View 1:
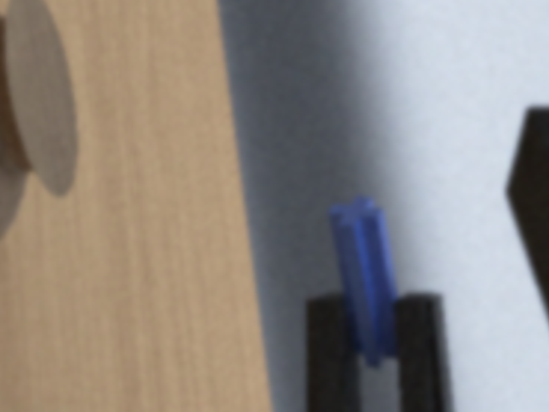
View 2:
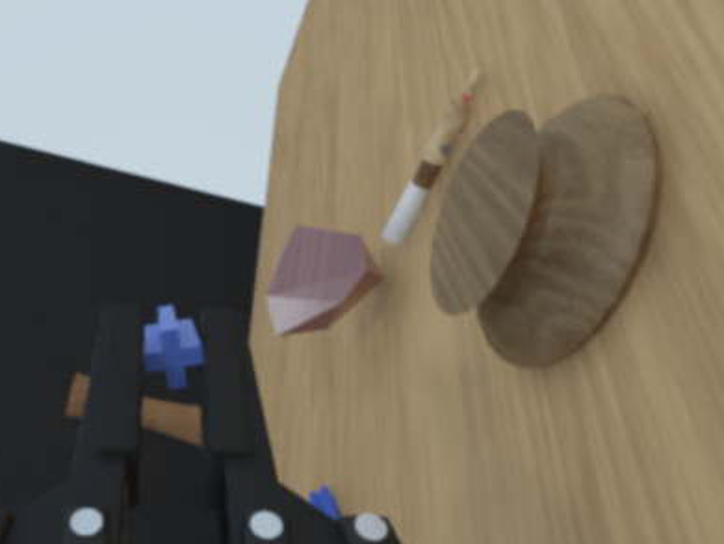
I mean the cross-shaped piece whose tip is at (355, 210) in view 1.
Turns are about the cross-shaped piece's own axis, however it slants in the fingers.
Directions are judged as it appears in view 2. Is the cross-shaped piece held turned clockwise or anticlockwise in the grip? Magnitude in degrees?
Anticlockwise, 10 deg

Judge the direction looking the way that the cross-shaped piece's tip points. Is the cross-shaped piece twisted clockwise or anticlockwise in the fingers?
Anticlockwise

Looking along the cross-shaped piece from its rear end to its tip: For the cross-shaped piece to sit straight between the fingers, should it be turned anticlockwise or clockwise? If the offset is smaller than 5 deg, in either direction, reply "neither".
Clockwise

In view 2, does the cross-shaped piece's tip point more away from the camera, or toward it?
Away
